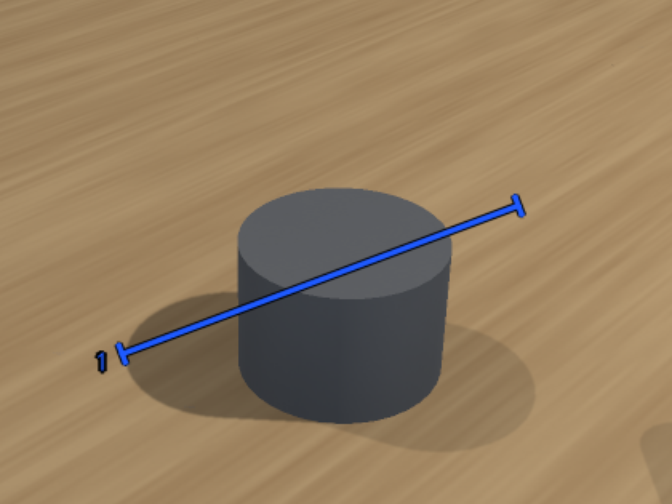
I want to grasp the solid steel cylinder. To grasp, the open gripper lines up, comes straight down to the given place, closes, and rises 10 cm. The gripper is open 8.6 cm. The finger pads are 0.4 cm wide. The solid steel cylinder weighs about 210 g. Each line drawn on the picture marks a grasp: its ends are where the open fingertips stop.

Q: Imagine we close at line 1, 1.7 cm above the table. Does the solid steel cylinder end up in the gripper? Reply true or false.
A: true
